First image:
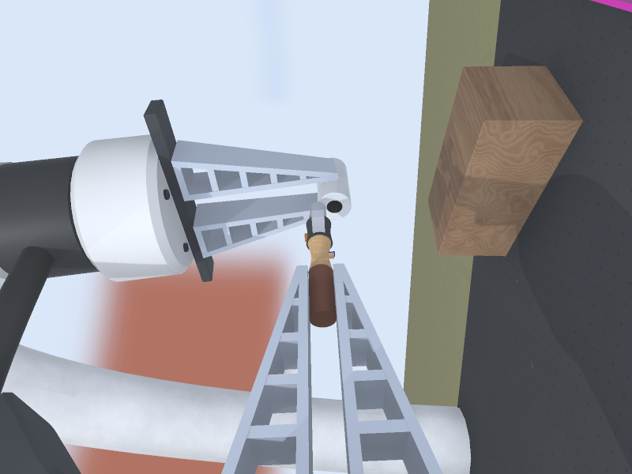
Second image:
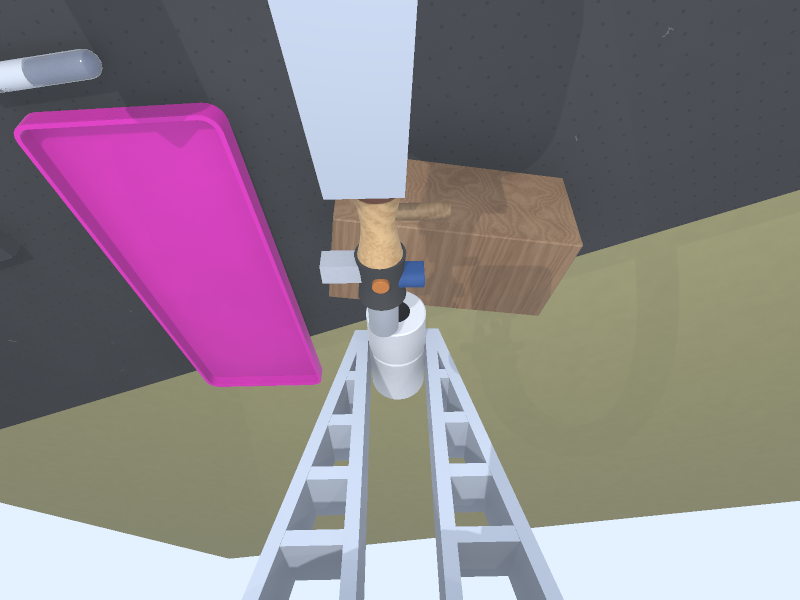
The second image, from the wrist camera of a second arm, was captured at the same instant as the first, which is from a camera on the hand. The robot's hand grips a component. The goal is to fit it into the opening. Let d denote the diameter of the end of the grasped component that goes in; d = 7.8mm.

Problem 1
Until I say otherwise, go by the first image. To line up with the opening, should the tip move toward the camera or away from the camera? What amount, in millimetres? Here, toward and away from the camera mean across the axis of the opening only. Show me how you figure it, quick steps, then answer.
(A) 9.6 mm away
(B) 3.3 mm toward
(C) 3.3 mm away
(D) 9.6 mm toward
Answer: The first image: tip at [317, 207], opening at [334, 206]
The second image: tip at [384, 326], opening at [395, 311]
Let g be the gap along the axis, d the offset away from the first image's camera, and s the offset to the right in the first image
s ≈ -8.4 mm
In the first image it looks -0.3 mm out along the axis: 0.6 g + 0.8 d + 0.03 s = -0.3
In the second image it looks -3.3 mm across the axis (right is positive): 1.0 d = -3.3
Solving: g = 4.3 mm, d = -3.3 mm
Final answer: C
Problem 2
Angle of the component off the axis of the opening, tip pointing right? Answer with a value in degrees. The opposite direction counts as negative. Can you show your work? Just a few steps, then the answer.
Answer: Tip at [317, 207]
50 mm back along its center line: [321, 284]
If it were straight, that would be at [319, 283]
The difference has a component of 1.6 px right
At about 2.52 px/mm, that's 1.6 / 2.52 = 0.6 mm
Its back end leans asin(0.6 / 50) = 1° that way, so its tip points left
Final answer: -1
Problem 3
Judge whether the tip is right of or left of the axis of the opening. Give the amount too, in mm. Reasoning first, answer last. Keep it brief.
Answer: Tip at [317, 207], opening at [334, 206]
Gap along the axis ≈ 4.2 mm
Pushed straight in, it lands at [317, 202]
Its miss has a component of 16.6 px left
Scale that way ≈ 1.98 px/mm
Offset = 16.6 / 1.98 = 8.4 mm
Final answer: Left, 8.4 mm
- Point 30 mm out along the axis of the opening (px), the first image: [337, 247]
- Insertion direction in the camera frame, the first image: [-0.01, -0.65, 0.76]
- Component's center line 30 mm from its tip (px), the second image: [379, 241]
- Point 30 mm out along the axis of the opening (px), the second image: [393, 230]
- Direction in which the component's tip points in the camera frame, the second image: [0.02, 0.67, 0.74]
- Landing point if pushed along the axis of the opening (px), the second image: [384, 335]
